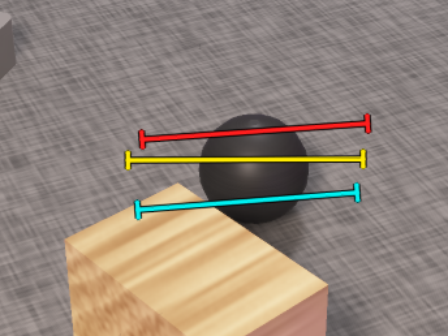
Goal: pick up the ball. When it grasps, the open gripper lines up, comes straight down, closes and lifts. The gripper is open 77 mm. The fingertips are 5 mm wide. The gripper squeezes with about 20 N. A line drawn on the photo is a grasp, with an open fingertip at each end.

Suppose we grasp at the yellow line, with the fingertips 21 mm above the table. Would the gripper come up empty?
No.
